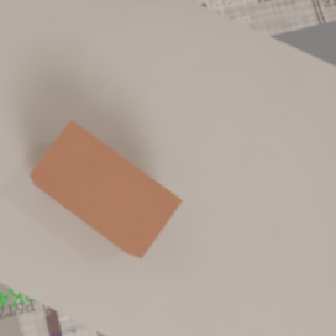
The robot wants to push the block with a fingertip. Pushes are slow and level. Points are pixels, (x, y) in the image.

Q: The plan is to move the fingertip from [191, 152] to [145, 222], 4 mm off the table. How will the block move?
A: It slides, and turns clockwise by about 40° (seen from above).
